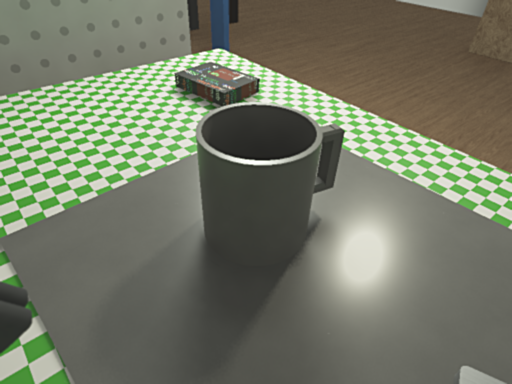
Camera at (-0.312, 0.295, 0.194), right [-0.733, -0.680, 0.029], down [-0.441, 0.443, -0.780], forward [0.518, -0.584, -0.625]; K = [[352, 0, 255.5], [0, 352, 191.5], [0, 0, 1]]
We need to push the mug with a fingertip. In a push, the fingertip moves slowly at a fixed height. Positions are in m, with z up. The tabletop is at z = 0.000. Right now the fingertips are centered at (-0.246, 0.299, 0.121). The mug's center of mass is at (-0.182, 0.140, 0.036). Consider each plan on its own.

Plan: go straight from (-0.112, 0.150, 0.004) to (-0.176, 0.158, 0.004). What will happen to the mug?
It slides, and turns counterclockwise by about 25° (seen from above).

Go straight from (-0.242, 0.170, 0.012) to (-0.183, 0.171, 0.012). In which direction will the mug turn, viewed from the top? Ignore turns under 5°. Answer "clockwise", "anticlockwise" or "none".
clockwise

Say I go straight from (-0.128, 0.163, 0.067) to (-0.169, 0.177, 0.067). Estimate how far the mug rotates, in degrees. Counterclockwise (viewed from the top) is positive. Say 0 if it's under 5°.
27

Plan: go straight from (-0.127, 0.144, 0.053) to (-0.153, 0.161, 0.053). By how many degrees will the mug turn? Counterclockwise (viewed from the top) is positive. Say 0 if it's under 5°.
19
